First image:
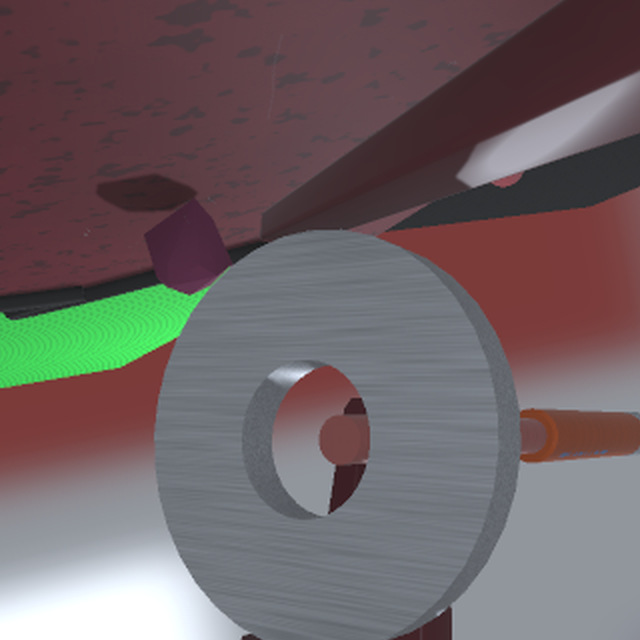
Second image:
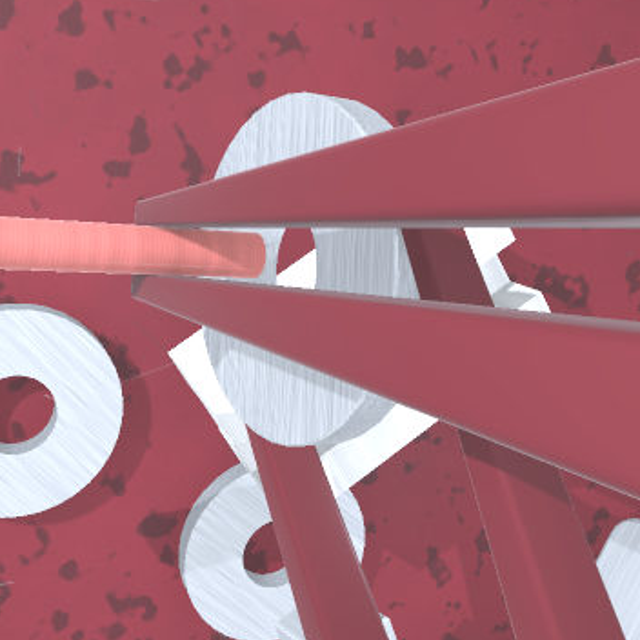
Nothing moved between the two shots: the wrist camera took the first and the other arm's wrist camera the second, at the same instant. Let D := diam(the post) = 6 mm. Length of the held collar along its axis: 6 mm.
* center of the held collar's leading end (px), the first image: (331,441)
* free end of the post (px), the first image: (339,439)
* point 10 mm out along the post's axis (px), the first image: (288,441)
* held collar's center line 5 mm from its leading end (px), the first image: (306,439)
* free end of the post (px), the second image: (254,255)
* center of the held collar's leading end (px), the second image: (277,266)
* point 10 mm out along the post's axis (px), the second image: (318,258)
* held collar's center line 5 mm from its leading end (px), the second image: (308,268)
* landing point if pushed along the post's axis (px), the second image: (253,265)
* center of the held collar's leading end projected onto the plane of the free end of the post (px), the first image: (348,440)

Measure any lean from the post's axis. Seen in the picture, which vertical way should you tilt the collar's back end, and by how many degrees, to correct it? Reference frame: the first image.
Down, 2.2°

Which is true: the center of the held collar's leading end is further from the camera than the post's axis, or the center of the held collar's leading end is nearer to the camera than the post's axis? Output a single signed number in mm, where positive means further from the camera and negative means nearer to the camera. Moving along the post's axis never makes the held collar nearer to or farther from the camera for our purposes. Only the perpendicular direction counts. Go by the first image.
-1

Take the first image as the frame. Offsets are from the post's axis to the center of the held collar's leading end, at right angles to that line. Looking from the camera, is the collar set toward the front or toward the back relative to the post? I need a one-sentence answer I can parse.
It is set toward the front.

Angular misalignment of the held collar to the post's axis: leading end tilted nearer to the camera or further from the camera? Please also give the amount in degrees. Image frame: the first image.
further, 0.1 degrees
